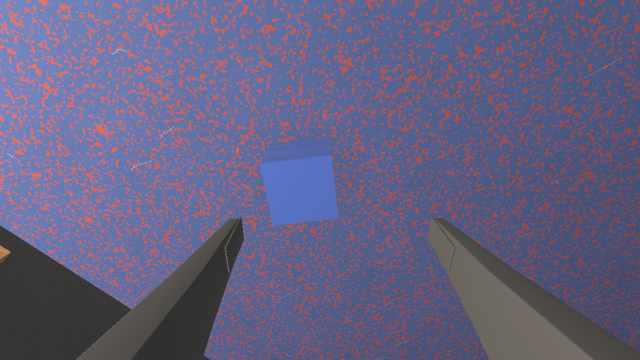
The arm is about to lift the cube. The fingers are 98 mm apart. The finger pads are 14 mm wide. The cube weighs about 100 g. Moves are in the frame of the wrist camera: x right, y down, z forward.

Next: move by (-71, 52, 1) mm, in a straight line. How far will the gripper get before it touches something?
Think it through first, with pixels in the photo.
Path of the gripper's tip: (336, 228) to (202, 325)
Height above the table: 100 mm to 118 mm
Nothing is in the way.
Answer: All the way
